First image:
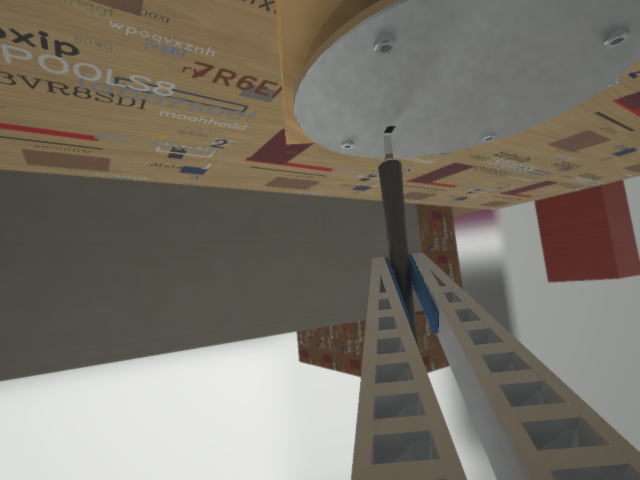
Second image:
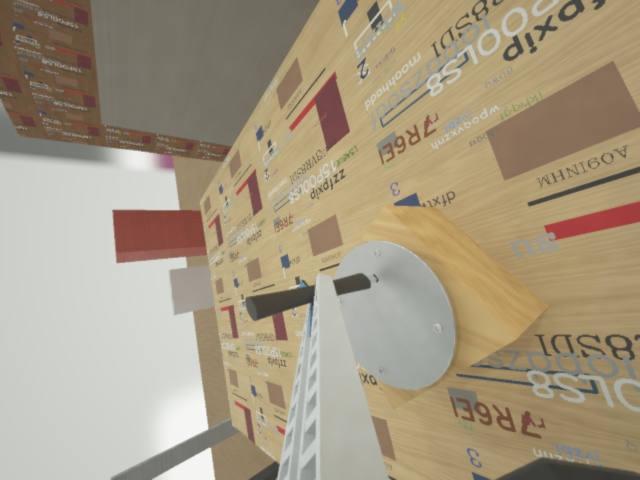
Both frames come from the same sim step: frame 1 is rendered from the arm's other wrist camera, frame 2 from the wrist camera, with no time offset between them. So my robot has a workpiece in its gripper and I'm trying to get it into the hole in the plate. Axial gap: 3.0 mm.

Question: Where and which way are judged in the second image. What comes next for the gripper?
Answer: Roll the workpiece 10.1° clockwise, as seen from its back end. Shift the workpiece 1.5 mm away from the camera. Then push it straight in.
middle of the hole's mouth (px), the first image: (389, 129)
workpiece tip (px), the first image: (386, 138)
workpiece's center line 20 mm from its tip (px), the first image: (393, 200)
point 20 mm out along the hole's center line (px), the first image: (396, 191)
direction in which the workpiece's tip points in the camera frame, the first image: [-0.07, -0.99, 0.14]
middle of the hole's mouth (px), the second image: (375, 278)
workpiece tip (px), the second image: (373, 278)
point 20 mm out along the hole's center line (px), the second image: (352, 283)
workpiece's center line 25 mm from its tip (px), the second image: (344, 285)
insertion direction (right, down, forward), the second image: [0.78, -0.06, 0.63]
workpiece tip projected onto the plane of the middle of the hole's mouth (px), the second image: (377, 277)
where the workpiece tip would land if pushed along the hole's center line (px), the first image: (385, 129)
